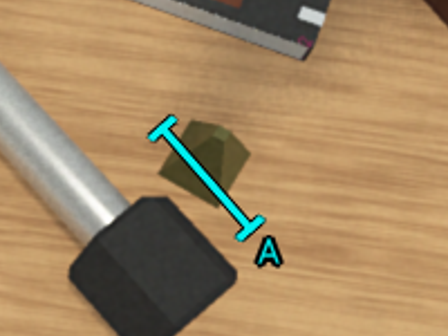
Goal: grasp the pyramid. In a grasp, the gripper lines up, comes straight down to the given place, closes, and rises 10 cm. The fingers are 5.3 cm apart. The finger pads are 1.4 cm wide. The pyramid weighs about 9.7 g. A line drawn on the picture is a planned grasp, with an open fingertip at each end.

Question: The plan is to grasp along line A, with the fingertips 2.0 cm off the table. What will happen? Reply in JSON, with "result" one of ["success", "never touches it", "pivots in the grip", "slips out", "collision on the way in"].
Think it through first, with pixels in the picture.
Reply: Open fingertips: (162, 128) and (250, 228)
Way in: clear.
The fingers overlap it by 0.7 cm from their tips.
They meet a corner or a slope.
That's too steep for friction to hold.
Answer: {"result": "slips out"}
